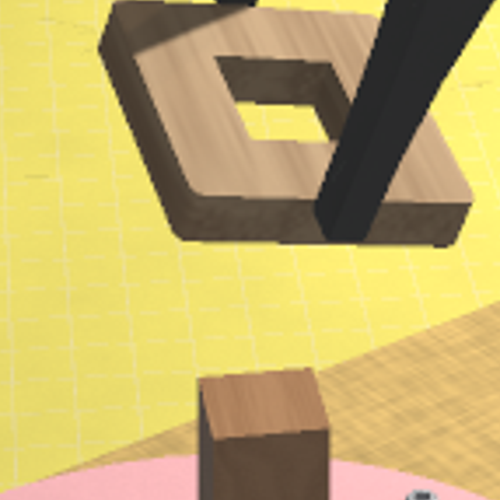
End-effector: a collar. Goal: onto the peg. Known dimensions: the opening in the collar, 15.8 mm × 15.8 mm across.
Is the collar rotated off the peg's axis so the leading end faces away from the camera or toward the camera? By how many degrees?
away, 10 degrees
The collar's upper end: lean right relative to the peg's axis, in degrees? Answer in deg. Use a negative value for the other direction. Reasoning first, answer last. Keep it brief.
Leading end at [273, 145]
10 mm back along its center line: [299, 80]
If it were straight, that would be at [274, 70]
The difference has a component of 24.6 px right
At about 8.37 px/mm, that's 24.6 / 8.37 = 2.9 mm
Its upper end leans asin(2.9 / 10) = 17° that way, so its leading end points left
So: 17
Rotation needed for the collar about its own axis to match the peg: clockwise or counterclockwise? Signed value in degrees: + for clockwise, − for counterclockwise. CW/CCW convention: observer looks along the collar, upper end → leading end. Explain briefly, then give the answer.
Across its leading end, its midline runs from [132, 139] to [408, 150]
Matched to the peg, that would run from [127, 120] to [415, 169]
So it's rolled about 11° counterclockwise
So: 11
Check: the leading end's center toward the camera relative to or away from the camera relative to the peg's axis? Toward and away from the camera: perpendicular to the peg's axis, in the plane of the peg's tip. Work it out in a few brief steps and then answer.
Leading end at [273, 145], peg at [263, 402]
Gap along the axis ≈ 36.3 mm
Pushed straight on, it lands at [271, 407]
Its miss has a component of 5.4 px toward the camera
Scale that way ≈ 4.27 px/mm
Offset = 5.4 / 4.27 = 1.3 mm
So: toward
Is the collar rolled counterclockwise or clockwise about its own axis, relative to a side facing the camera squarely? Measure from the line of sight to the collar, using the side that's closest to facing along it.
counterclockwise
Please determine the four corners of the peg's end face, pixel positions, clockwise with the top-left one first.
[198, 377], [312, 367], [331, 428], [213, 439]
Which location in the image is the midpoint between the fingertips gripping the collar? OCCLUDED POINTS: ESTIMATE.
[279, 110]
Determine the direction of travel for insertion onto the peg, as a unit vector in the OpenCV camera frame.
[-0.04, 0.95, 0.32]
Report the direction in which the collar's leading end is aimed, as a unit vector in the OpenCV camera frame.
[-0.34, 0.84, 0.42]
